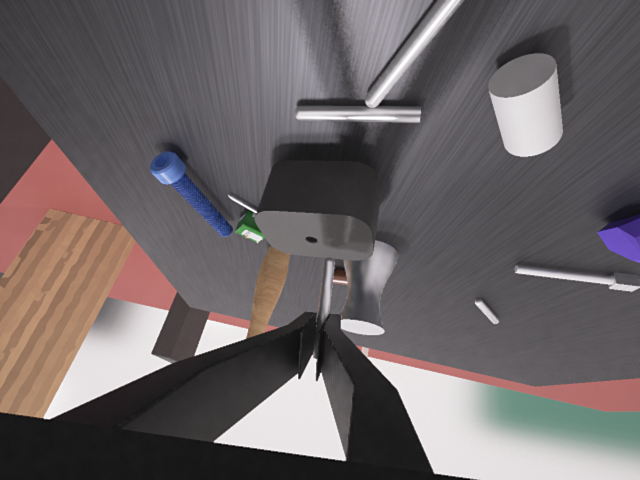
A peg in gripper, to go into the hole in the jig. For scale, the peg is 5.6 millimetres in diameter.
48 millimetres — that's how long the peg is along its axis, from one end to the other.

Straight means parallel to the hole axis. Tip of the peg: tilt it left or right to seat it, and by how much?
Right by 6°
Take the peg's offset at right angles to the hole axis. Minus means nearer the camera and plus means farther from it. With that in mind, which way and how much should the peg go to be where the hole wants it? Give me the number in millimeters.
-2.7 mm
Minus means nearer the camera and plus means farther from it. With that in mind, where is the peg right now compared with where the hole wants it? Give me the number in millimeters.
+2.7 mm
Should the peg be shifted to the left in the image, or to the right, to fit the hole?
It should be shifted to the left.
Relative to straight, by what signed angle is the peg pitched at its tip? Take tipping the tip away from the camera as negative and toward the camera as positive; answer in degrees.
+18°
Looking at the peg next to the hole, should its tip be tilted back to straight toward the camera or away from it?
Its tip should be tilted back away from the camera.
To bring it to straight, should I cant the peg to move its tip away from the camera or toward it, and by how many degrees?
Tip away from the camera, 18°
